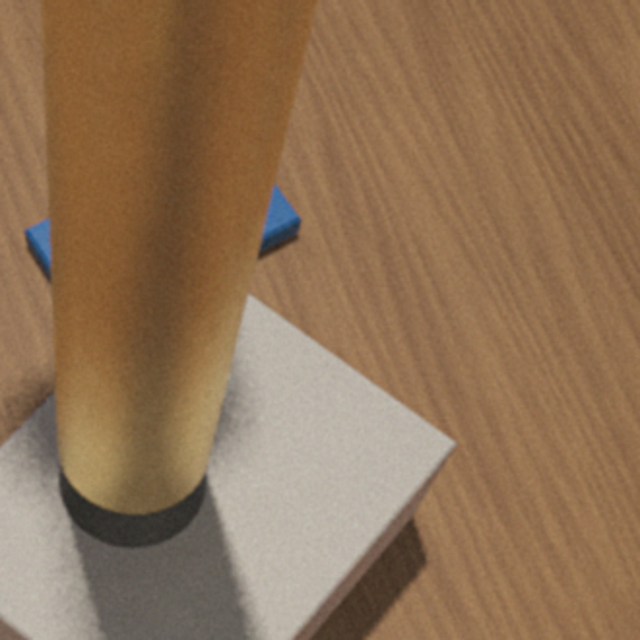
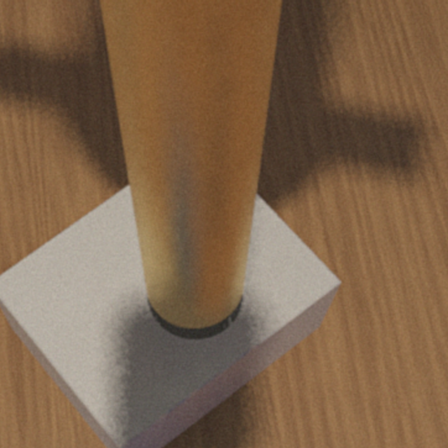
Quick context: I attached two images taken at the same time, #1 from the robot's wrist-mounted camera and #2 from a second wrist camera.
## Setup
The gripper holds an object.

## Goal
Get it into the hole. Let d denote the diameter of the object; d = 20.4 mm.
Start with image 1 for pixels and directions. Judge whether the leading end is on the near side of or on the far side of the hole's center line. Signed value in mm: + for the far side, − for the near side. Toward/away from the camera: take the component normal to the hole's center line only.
1
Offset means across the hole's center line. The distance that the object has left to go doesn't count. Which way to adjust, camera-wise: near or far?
Near.
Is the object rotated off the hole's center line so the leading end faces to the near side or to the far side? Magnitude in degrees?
1 deg to the near side
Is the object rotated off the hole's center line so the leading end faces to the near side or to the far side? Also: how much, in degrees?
1 deg to the near side
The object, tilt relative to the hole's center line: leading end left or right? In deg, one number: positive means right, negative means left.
-2
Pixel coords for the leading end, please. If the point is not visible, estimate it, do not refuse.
(133, 450)
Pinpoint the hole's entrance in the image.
(132, 479)
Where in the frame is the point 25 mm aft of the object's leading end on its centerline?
(143, 344)
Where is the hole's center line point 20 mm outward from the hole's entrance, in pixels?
(134, 405)
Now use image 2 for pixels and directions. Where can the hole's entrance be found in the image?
(195, 295)
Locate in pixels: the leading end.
(194, 287)
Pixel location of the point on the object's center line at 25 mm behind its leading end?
(193, 222)
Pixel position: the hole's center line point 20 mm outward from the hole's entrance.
(198, 248)
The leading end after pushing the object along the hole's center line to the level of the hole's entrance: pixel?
(193, 300)
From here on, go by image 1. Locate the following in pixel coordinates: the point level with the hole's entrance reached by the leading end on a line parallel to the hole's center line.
(132, 471)
